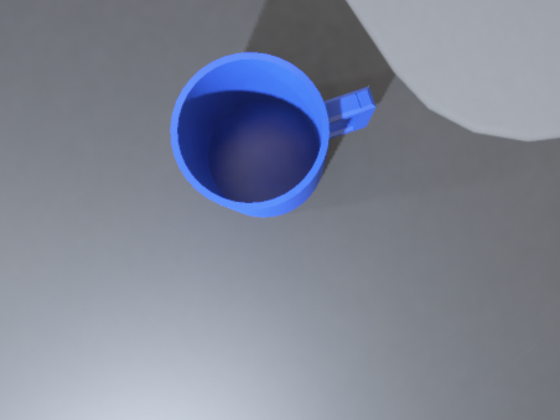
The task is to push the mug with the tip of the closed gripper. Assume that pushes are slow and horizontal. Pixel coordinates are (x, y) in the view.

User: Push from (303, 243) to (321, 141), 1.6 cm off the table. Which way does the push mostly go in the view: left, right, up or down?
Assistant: up

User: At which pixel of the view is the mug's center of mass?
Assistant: (268, 144)

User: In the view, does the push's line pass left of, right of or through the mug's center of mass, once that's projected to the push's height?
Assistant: Right of it

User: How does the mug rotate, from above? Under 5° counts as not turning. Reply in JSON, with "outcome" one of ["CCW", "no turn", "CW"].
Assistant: {"outcome": "CCW"}
